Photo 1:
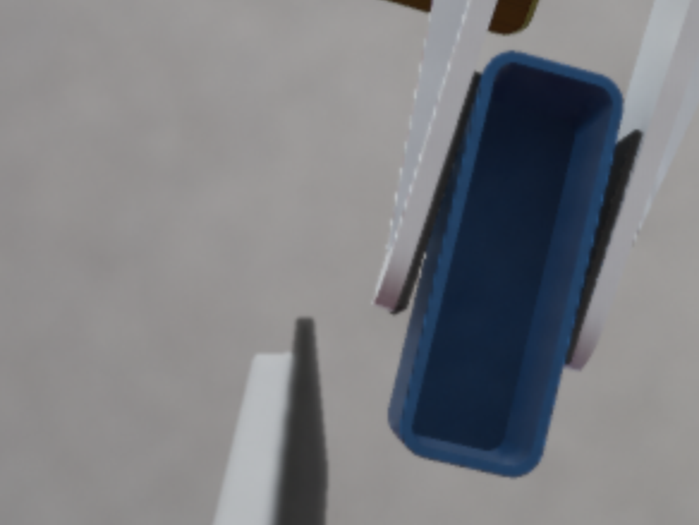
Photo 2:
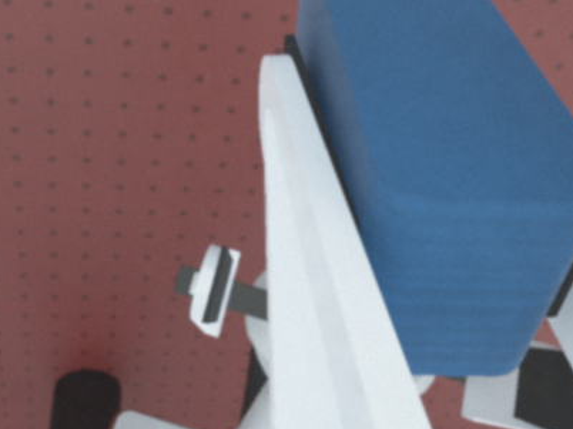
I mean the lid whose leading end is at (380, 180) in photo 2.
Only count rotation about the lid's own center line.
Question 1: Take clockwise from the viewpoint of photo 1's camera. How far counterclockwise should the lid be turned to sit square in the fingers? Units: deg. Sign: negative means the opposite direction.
-4

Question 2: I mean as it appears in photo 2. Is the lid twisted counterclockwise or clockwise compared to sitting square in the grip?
clockwise

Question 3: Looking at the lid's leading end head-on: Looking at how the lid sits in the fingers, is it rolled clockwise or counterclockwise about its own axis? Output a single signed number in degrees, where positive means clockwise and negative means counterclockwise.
-4
